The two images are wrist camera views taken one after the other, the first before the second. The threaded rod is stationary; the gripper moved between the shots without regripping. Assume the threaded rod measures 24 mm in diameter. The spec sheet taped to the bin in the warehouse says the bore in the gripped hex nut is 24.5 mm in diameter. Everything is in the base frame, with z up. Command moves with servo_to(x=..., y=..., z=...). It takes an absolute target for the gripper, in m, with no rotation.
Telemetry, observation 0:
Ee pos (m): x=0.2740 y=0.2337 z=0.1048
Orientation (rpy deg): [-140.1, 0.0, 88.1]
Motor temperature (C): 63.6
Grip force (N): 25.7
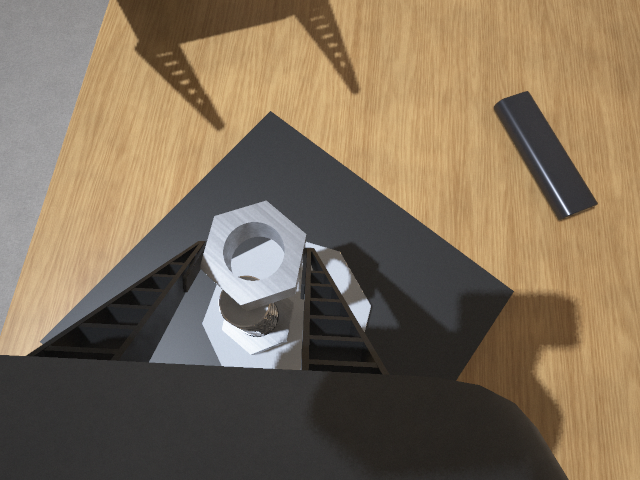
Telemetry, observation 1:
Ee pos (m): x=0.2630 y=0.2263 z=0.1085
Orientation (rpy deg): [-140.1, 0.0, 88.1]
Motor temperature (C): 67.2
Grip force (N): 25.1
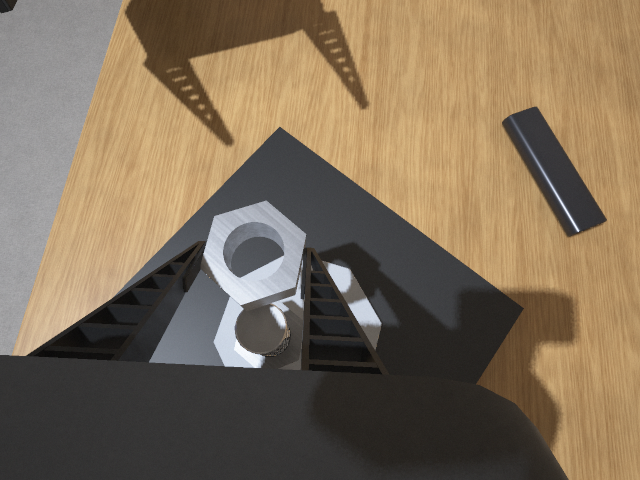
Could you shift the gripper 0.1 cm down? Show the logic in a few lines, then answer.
Now at x=0.2630 y=0.2263 z=0.1085
Move by x=0.0000 y=0.0000 z=-0.0010
x: 0.2630 + 0.0000 = 0.2630
y: 0.2263 + 0.0000 = 0.2263
z: 0.1085 - 0.0010 = 0.1075
Answer: servo_to(x=0.2630, y=0.2263, z=0.1075)

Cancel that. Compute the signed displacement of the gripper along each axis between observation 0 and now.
x=-0.0110 y=-0.0074 z=0.0037
